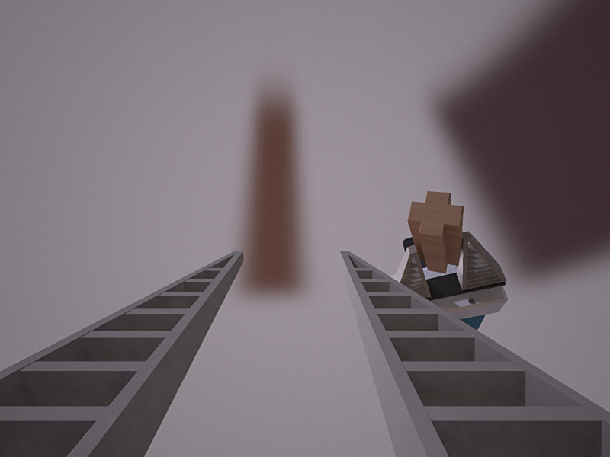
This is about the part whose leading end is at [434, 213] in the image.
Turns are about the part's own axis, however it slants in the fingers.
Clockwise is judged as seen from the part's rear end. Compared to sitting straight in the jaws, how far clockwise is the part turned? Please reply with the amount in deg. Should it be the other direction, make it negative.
-26
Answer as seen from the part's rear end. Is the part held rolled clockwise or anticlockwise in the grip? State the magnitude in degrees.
Anticlockwise, 26°
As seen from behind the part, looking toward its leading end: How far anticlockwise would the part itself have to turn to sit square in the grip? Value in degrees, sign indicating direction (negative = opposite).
-26
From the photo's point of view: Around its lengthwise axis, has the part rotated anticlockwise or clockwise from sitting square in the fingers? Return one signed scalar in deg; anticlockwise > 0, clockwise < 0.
-26
